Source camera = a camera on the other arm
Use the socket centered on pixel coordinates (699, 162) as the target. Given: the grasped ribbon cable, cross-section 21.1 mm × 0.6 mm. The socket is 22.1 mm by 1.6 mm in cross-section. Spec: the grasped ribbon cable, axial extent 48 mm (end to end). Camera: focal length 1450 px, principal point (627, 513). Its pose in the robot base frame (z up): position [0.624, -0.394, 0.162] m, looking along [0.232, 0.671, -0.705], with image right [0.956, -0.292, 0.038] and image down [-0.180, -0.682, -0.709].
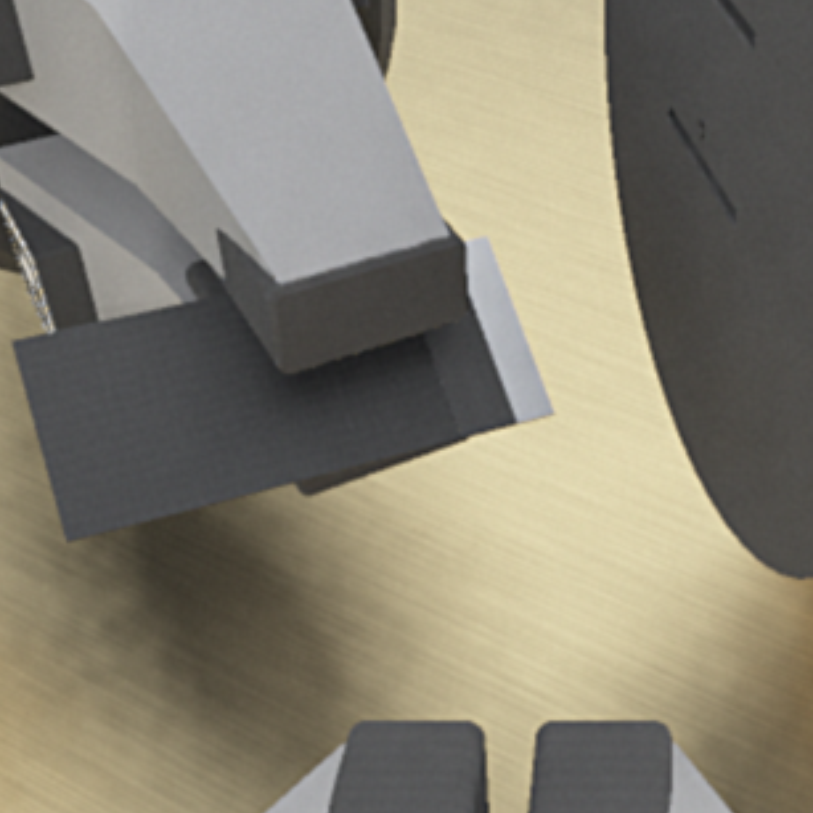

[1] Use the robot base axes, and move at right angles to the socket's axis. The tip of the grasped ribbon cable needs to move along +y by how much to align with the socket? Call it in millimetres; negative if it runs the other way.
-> 8.6

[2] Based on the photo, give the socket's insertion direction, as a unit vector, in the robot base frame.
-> [1.00, 0.00, 0.00]

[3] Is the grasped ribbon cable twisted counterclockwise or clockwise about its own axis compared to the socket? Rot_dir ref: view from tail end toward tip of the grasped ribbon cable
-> clockwise

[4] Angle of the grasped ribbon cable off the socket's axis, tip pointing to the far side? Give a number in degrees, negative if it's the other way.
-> 6

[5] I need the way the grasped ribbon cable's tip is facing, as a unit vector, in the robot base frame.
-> [0.99, 0.12, 0.00]

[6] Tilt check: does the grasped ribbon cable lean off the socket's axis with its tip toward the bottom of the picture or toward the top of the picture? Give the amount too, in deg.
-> 4° up

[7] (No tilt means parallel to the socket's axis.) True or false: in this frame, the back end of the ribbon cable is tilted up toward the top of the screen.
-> False

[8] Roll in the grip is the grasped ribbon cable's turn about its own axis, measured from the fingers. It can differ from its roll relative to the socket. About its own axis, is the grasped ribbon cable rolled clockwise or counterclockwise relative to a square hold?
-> clockwise

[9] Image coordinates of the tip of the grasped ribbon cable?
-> (520, 324)

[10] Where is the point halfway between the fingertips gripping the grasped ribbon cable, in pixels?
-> (382, 374)

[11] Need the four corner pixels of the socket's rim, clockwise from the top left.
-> (667, 103), (735, 212), (734, 225), (666, 116)

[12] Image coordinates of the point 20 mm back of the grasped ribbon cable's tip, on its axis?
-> (331, 369)

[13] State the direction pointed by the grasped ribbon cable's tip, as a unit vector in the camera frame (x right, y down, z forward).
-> [0.91, -0.27, 0.31]

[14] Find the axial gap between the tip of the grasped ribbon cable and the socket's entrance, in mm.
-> 21.7

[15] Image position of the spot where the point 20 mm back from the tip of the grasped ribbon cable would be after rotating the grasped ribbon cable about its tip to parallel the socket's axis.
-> (325, 354)

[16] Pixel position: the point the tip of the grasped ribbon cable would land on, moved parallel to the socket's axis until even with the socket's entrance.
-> (718, 293)
